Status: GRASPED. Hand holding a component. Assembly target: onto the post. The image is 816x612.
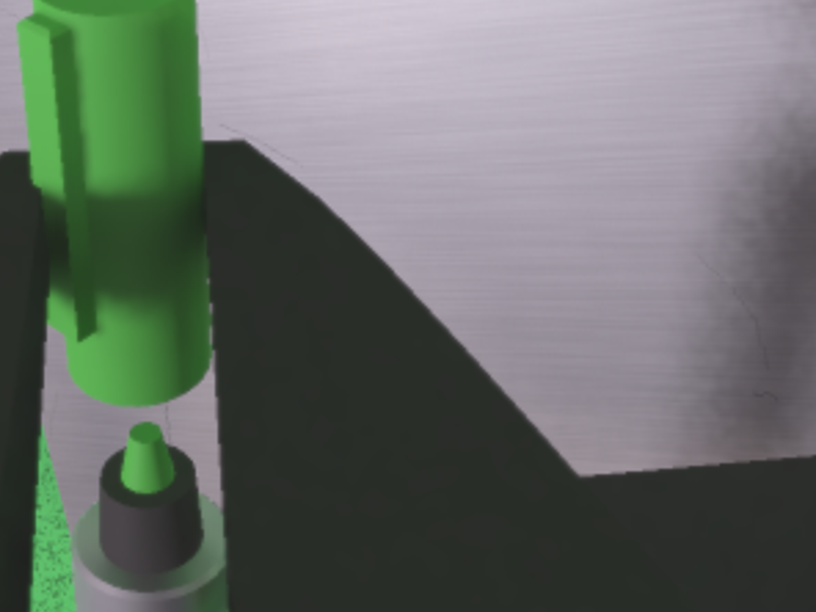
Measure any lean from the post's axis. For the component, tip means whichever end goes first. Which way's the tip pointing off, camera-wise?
Away from the camera.

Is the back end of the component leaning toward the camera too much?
Yes

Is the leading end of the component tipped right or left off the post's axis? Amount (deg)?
right, 1°

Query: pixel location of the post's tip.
(145, 432)

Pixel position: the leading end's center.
(139, 359)

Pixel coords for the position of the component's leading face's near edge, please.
(142, 409)

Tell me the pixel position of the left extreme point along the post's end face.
(129, 433)

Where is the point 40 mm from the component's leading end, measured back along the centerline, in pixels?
(115, 14)

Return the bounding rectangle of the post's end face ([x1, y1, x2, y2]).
[129, 421, 161, 443]

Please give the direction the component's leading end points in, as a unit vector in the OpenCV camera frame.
[0.04, 0.89, 0.45]

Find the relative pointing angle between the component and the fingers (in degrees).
90°

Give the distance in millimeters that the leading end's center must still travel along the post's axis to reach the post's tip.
9.5 mm

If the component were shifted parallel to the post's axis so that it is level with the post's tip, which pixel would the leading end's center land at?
(144, 433)

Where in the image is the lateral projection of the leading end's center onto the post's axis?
(141, 358)
